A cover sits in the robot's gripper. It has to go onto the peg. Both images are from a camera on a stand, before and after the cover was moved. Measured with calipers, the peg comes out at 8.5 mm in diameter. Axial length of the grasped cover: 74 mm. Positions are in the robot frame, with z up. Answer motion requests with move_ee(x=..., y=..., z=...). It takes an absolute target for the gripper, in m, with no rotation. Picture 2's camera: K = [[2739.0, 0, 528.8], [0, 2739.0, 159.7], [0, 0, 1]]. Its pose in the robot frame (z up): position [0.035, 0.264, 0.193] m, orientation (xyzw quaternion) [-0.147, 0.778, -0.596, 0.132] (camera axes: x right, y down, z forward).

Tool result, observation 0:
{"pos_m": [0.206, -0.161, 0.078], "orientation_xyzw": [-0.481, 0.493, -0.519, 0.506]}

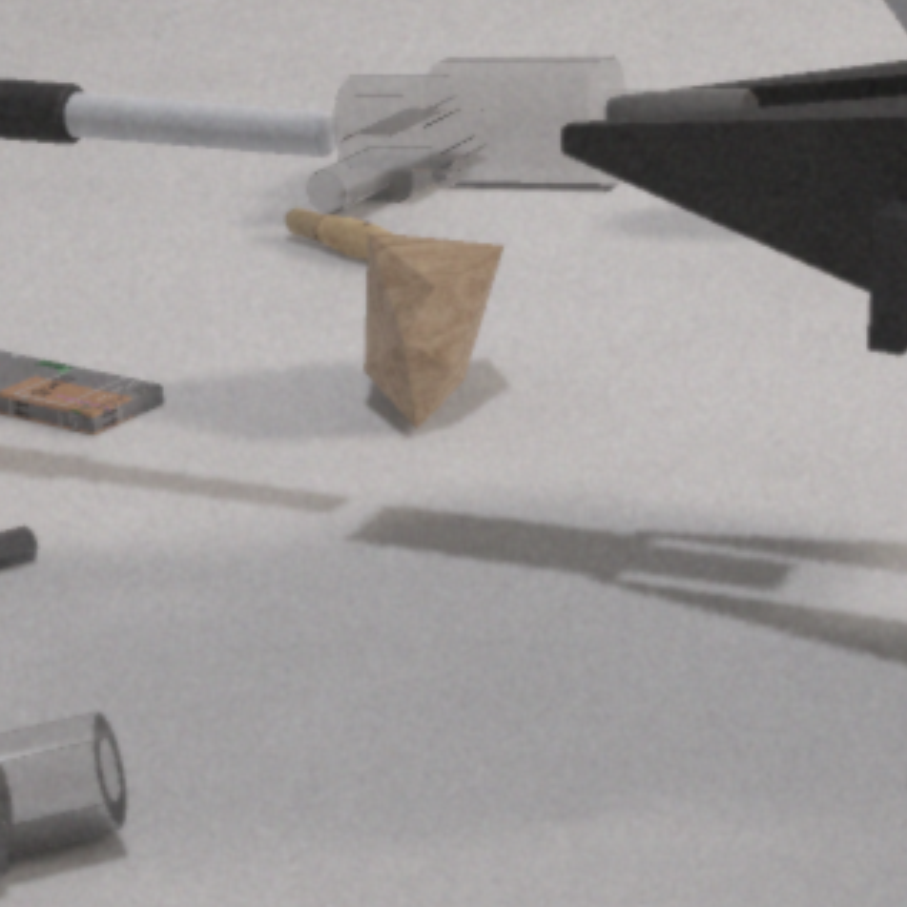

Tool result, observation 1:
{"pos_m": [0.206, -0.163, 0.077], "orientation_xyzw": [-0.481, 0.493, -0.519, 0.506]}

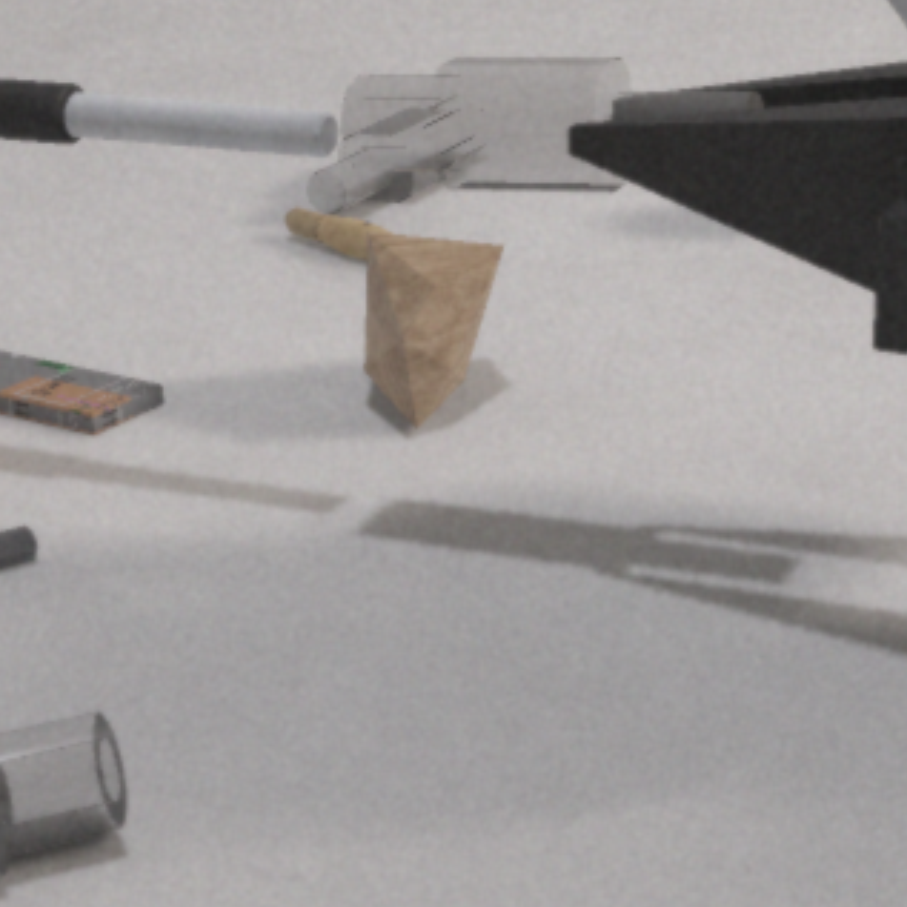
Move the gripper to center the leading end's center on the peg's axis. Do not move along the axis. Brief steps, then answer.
Now at [0.206, -0.163, 0.077]
Move by [0.000, -0.002, -0.003]
x: 0.206 + 0.000 = 0.206
y: -0.163 - 0.002 = -0.165
z: 0.077 - 0.003 = 0.074
Answer: move_ee(x=0.206, y=-0.165, z=0.074)

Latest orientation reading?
[-0.481, 0.493, -0.519, 0.506]

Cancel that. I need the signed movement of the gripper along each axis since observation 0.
[0.000, -0.002, -0.001]
